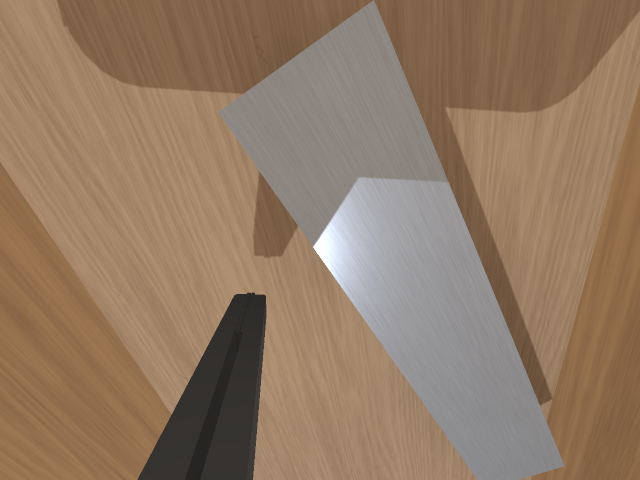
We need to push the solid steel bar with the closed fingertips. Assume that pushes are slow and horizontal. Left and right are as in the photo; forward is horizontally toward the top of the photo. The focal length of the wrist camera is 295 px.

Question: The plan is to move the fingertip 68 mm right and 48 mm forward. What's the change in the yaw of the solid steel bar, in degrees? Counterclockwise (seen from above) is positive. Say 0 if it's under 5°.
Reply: -26
